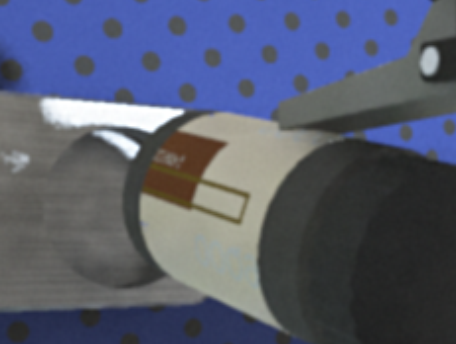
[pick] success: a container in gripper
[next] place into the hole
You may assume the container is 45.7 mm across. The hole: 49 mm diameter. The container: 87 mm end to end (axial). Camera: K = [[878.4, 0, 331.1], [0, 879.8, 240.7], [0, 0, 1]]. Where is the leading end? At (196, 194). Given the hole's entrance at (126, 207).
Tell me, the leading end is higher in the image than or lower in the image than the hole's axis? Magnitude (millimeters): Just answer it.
Higher, 1.6 mm
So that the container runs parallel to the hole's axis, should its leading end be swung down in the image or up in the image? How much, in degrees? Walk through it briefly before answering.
Leading end at (196, 194)
50 mm back along its center line: (314, 233)
If it were straight, that would be at (288, 183)
The difference has a component of 52.5 px down in the image
At about 4.49 px/mm, that's 52.5 / 4.49 = 11.7 mm
Its rear end leans asin(11.7 / 50) = 14° that way, so its leading end points up in the image
So: Down, 14 degrees
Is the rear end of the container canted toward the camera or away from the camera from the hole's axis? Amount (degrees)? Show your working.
Leading end at (196, 194)
50 mm back along its center line: (314, 233)
If it were straight, that would be at (288, 183)
The difference has a component of 24.4 px away from the camera
At about 3.87 px/mm, that's 24.4 / 3.87 = 6.3 mm
Its rear end leans asin(6.3 / 50) = 7° that way, so its leading end points toward the camera
So: Away, 7 degrees
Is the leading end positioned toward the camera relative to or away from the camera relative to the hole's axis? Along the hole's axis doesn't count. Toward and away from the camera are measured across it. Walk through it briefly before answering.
Leading end at (196, 194), hole at (126, 207)
Gap along the axis ≈ 37.7 mm
Pushed straight in, it lands at (146, 199)
Its miss has a component of 21.0 px away from the camera
Scale that way ≈ 3.18 px/mm
Offset = 21.0 / 3.18 = 6.6 mm
So: Away
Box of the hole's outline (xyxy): [43, 125, 200, 288]
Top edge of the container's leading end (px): (197, 116)
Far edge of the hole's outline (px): (200, 199)
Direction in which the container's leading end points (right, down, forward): [-0.65, -0.22, 0.73]
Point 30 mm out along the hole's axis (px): (163, 203)
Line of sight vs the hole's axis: 19 degrees
